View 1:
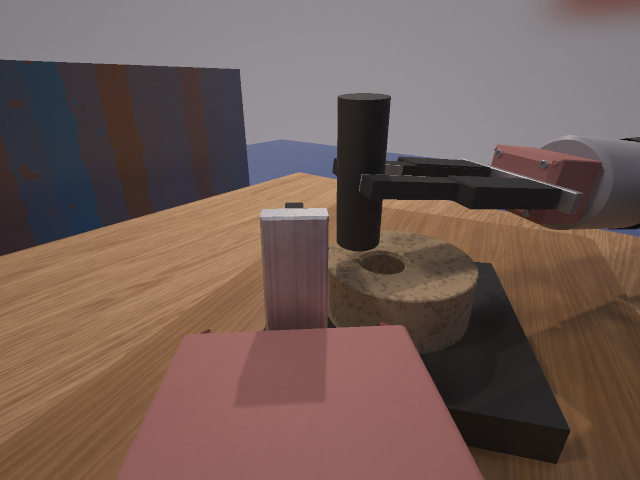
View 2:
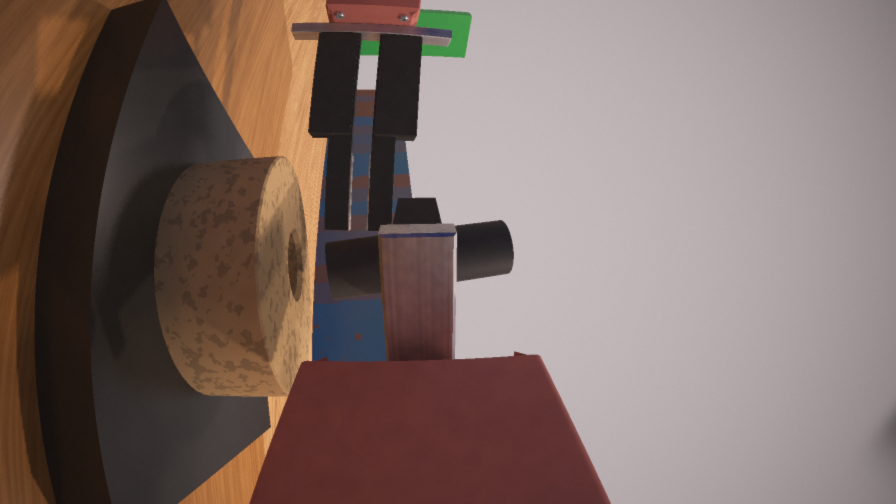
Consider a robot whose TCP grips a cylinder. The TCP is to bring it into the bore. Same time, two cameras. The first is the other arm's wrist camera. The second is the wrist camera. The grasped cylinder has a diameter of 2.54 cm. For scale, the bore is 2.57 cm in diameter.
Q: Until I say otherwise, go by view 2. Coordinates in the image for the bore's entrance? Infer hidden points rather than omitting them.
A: (295,264)
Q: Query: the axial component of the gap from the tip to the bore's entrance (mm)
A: 12 mm
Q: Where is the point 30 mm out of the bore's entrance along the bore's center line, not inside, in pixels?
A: (369,261)
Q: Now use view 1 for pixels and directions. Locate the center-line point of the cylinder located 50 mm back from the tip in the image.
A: (361,157)
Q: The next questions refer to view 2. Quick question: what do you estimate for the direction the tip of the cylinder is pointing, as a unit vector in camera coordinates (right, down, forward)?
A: [-0.97, 0.13, -0.20]
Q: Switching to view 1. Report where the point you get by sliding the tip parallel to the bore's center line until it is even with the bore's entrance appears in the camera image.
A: (356,258)
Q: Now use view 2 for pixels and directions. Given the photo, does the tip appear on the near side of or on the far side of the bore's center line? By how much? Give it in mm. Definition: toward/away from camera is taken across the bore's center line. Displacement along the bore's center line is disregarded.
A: far side, 15 mm
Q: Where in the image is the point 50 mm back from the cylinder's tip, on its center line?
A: (441,255)
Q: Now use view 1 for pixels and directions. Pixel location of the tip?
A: (357,240)
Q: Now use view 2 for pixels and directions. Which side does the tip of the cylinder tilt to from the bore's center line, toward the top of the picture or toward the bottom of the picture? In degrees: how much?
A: down, 5 degrees
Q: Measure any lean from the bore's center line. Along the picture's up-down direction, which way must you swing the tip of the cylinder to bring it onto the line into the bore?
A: Upward
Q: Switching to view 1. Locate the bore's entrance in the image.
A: (383,261)
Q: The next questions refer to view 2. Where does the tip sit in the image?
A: (330,271)
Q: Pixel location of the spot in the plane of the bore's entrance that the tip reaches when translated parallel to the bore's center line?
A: (302,272)
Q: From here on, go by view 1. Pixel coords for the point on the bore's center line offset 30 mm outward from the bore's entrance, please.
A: (386,214)
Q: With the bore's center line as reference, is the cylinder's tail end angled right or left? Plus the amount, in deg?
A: 0 degrees
